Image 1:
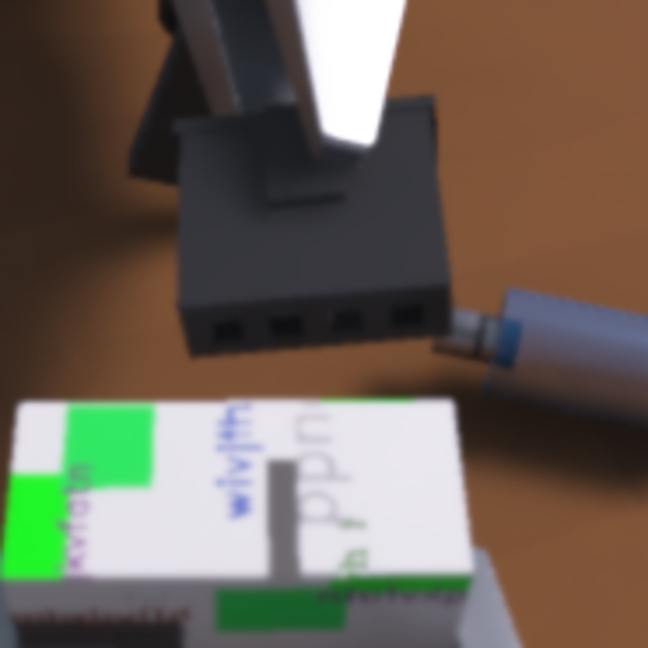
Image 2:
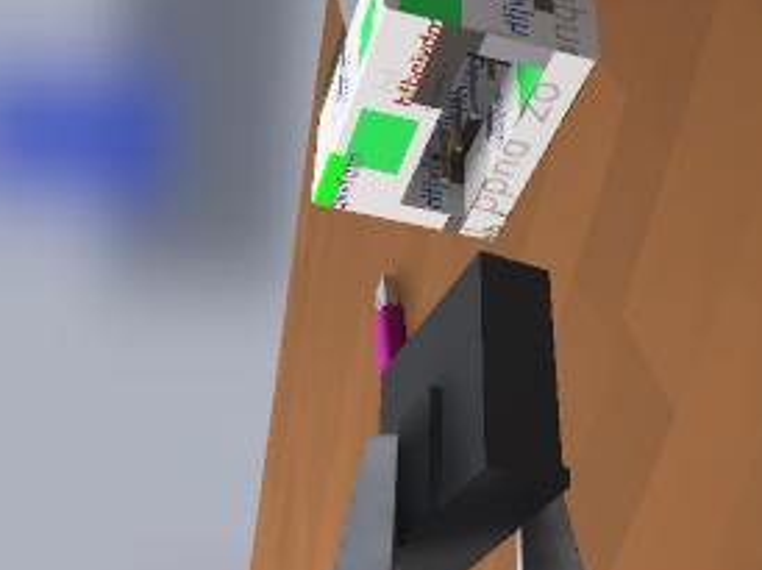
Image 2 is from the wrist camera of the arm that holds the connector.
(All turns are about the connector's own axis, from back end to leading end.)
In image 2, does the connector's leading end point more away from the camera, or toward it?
away
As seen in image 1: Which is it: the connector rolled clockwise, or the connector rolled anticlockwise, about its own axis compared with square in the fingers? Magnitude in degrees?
26° anticlockwise
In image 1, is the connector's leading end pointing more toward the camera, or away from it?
toward
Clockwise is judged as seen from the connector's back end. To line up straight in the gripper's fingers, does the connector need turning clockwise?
no
